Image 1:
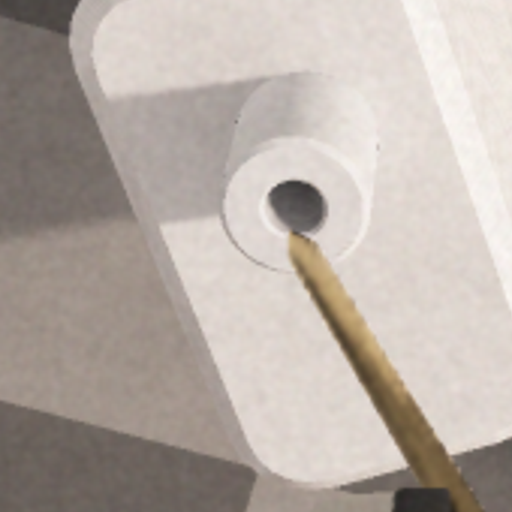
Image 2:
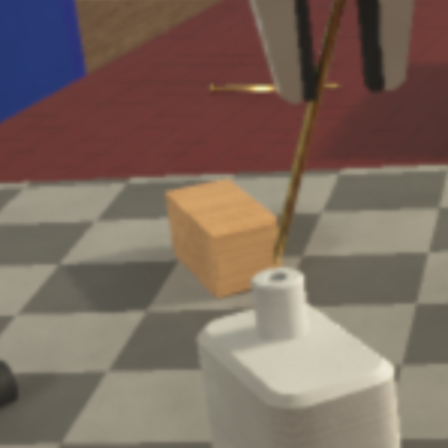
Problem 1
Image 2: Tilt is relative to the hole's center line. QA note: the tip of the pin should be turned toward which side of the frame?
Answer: Right
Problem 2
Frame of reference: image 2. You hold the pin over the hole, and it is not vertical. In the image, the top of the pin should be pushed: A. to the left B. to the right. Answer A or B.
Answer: A
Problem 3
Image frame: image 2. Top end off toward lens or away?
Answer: away
